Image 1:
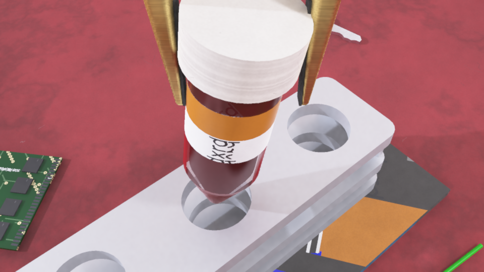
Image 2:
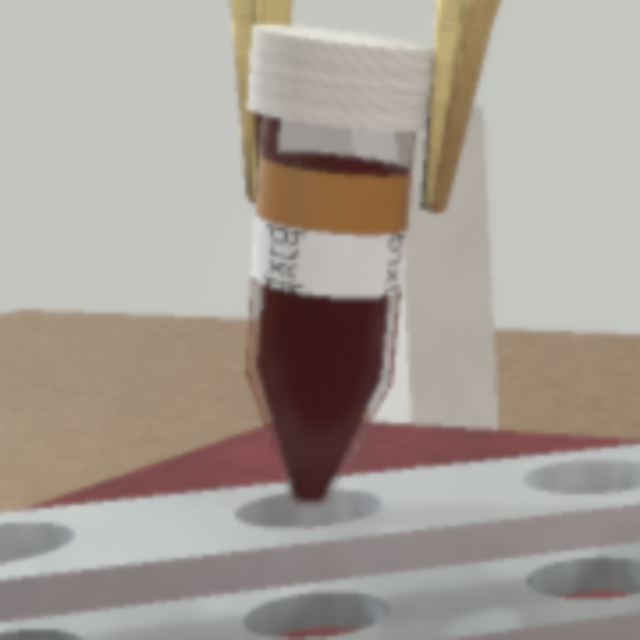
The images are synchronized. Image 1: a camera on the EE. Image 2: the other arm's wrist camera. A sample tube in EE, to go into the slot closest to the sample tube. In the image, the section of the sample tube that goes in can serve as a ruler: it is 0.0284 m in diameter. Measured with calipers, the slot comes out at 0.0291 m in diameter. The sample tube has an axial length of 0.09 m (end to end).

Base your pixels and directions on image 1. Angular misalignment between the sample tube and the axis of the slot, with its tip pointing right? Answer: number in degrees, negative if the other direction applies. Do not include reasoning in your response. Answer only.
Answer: -9
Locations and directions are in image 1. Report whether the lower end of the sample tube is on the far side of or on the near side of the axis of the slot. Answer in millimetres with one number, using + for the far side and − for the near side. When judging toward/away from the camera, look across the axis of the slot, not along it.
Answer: 0
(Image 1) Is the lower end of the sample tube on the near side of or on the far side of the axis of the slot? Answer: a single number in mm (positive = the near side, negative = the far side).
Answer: 0
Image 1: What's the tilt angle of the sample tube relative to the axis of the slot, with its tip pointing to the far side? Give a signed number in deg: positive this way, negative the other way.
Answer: +2
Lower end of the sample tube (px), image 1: [216, 196]
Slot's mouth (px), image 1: [216, 198]
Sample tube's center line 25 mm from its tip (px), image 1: [222, 161]
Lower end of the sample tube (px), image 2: [309, 499]
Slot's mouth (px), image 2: [309, 508]
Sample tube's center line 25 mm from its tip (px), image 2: [319, 378]
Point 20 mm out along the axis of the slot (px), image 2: [302, 409]
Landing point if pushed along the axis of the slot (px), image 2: [309, 508]
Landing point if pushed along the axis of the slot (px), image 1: [216, 198]
